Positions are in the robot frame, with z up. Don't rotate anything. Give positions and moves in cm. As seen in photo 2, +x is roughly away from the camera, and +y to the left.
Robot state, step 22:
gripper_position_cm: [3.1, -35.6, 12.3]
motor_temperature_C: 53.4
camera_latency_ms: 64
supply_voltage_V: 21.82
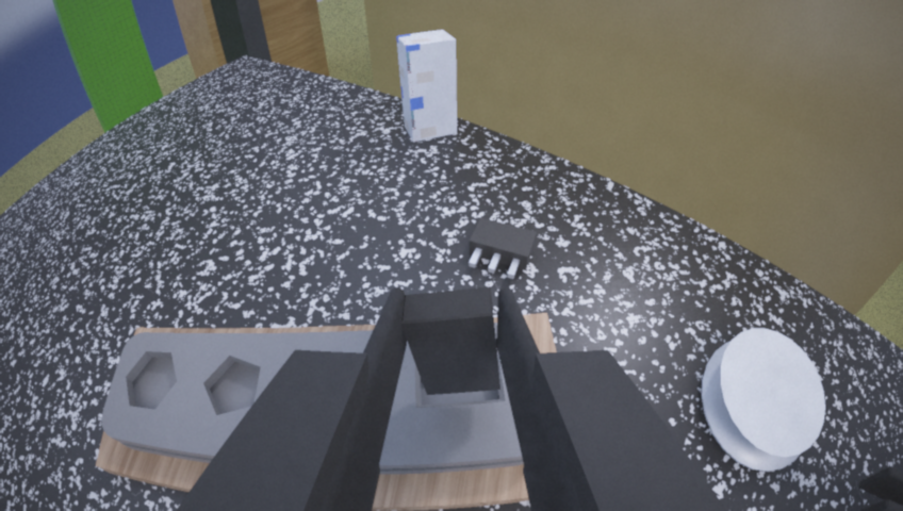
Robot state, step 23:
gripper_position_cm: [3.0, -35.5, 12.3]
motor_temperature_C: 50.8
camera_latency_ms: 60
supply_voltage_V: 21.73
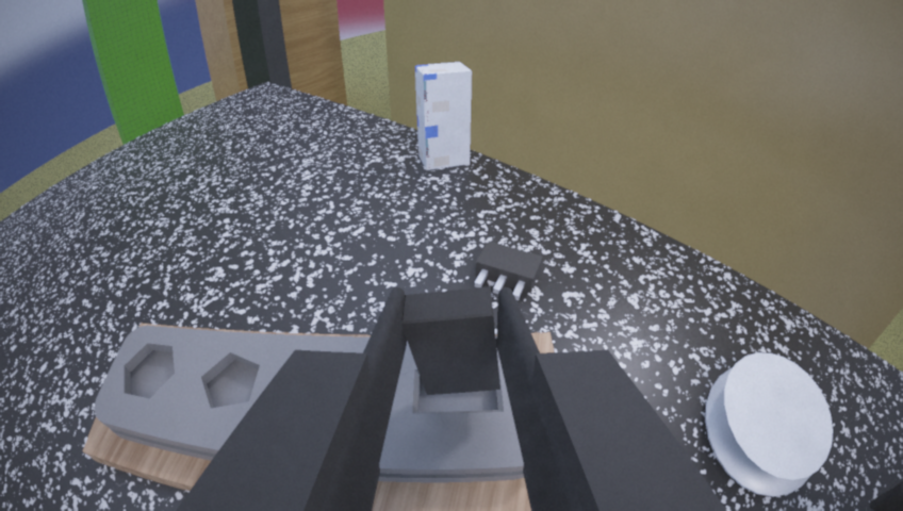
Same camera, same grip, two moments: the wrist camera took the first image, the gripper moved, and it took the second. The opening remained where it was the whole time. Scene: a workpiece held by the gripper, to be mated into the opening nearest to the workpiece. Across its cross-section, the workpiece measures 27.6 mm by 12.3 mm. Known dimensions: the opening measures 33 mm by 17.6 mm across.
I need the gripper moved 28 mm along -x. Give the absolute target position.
[0.2, -35.5, 12.3]

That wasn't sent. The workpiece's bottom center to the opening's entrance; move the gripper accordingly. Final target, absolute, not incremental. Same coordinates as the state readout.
[3.4, -35.3, 10.8]
